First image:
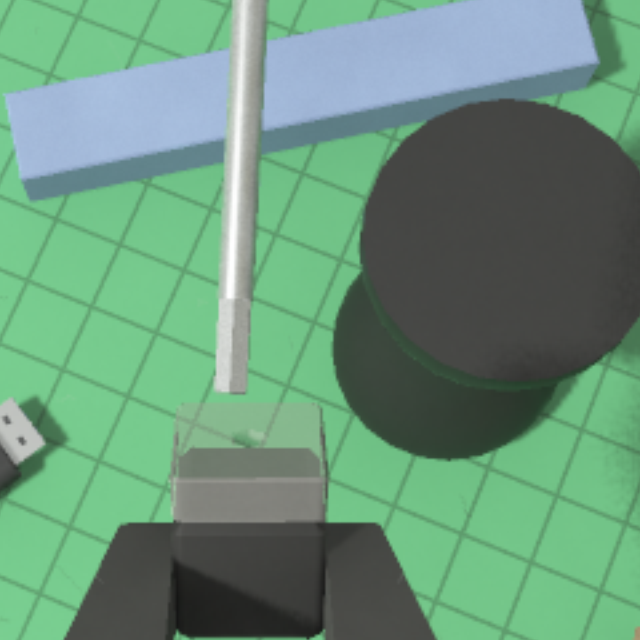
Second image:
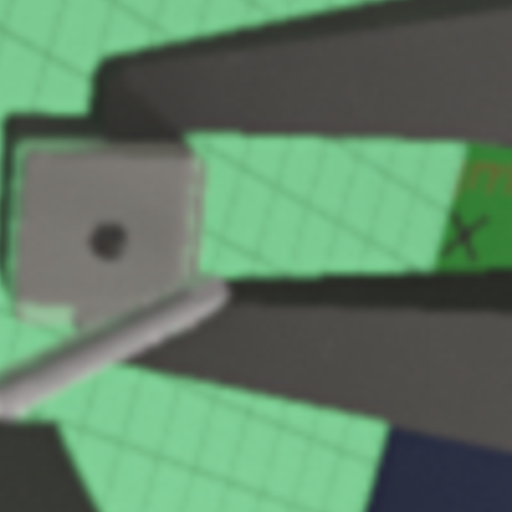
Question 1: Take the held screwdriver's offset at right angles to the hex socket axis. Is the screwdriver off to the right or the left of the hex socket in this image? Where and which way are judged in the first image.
The left
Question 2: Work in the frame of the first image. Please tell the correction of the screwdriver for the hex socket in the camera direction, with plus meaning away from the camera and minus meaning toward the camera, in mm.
+8.3 mm
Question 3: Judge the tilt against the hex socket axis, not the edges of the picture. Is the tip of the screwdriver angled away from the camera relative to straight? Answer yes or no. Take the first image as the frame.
no
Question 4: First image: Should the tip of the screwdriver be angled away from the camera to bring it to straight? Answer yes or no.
yes
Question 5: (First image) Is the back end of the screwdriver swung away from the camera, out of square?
Yes
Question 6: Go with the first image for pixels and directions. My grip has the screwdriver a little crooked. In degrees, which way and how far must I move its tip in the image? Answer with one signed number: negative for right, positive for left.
-3.3°
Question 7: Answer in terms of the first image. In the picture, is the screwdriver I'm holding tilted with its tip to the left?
Yes
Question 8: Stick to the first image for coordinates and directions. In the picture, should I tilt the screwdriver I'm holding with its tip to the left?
No
